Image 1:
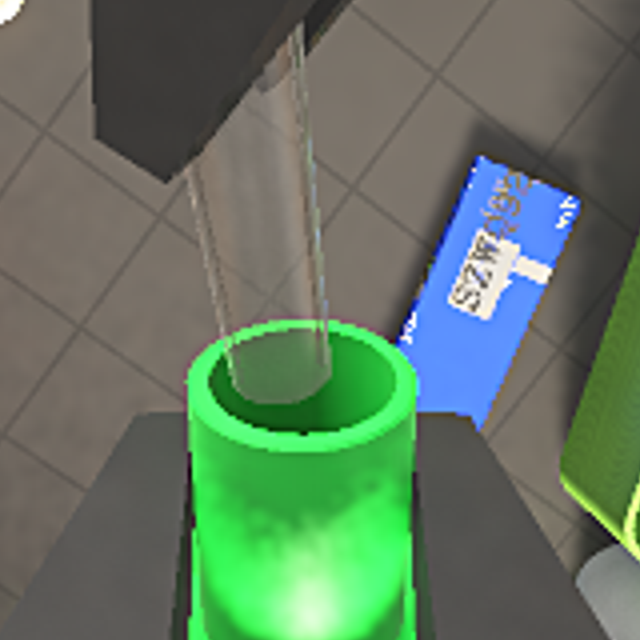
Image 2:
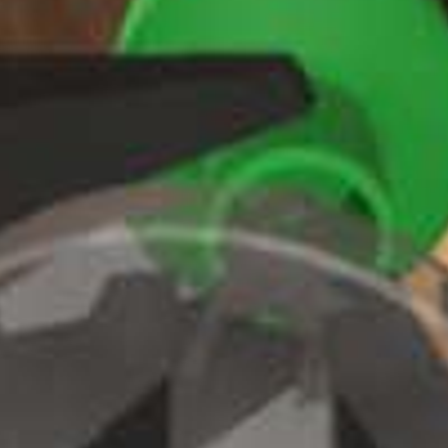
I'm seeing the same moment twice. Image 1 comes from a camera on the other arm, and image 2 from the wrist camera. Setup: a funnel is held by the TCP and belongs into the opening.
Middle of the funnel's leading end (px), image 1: (281, 373)
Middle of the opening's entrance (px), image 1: (302, 378)
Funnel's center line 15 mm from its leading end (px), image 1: (261, 245)
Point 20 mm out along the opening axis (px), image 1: (302, 196)
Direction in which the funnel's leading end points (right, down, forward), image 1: [0.11, 0.76, 0.64]
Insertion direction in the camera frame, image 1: [0.00, 0.80, 0.60]
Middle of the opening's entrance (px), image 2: (299, 242)
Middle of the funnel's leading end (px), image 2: (292, 229)
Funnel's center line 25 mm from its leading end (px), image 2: (272, 300)
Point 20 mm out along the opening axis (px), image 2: (305, 311)
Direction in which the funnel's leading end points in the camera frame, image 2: [0.10, -0.36, 0.93]
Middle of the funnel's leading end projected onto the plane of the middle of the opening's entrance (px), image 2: (291, 227)
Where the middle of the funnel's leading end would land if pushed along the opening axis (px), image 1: (281, 379)
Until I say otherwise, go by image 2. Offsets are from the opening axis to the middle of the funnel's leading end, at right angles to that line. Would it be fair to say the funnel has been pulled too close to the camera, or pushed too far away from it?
pulled
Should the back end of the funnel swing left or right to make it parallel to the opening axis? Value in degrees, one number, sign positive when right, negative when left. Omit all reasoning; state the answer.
6
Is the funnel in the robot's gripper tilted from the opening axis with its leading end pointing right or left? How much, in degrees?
6 degrees right
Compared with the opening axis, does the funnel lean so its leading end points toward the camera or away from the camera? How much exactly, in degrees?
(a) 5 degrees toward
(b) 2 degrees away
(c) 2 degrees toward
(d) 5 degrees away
d
